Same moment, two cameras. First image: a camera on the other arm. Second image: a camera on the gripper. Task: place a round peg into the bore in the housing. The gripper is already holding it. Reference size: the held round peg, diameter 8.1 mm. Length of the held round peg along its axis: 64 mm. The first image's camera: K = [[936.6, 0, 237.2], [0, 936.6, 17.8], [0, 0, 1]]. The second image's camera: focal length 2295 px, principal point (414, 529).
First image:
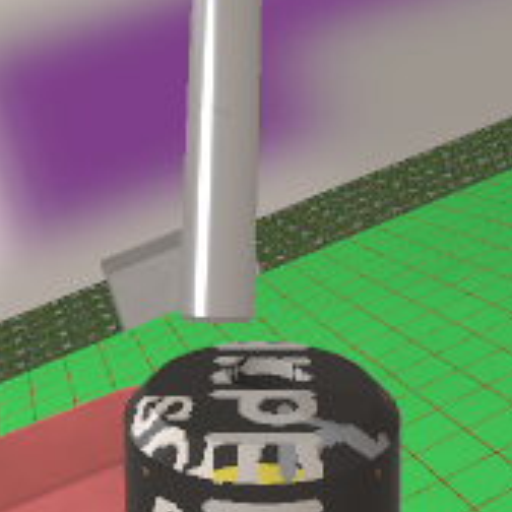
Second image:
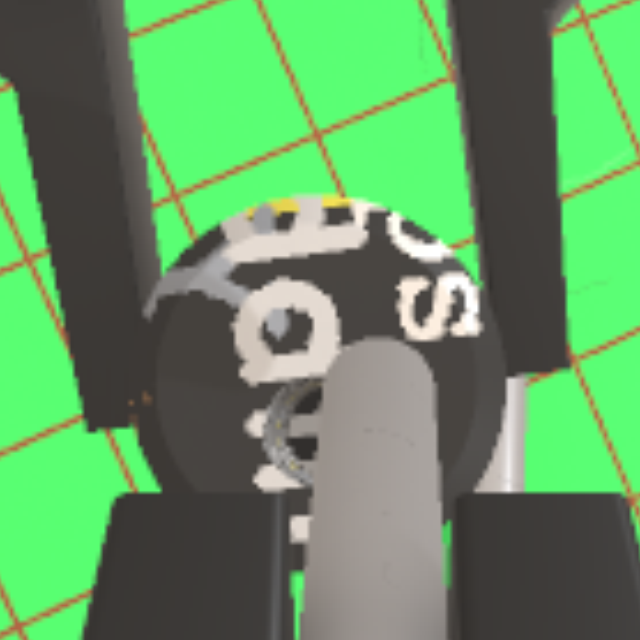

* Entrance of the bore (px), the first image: (263, 372)
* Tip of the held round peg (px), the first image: (216, 321)
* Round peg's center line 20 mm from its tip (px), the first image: (222, 132)
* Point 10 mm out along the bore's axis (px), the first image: (263, 282)
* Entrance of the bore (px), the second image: (318, 431)
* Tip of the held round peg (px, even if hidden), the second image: (378, 388)
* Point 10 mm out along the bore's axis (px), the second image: (311, 430)
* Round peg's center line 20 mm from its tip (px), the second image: (376, 480)
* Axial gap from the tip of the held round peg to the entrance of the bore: 6.6 mm
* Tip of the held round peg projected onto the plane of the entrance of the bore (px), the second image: (380, 391)
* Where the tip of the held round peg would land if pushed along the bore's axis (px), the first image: (216, 382)
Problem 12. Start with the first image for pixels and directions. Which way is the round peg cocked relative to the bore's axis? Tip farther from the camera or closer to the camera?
Closer
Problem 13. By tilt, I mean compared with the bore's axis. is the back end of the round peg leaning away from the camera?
yes
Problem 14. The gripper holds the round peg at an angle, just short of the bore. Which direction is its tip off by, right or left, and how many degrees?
Left, 2 degrees
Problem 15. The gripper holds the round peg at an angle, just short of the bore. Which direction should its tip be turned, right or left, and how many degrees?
Right, 2 degrees
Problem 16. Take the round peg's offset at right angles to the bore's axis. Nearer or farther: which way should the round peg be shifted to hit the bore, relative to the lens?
Farther
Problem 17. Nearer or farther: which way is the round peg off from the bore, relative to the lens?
Nearer
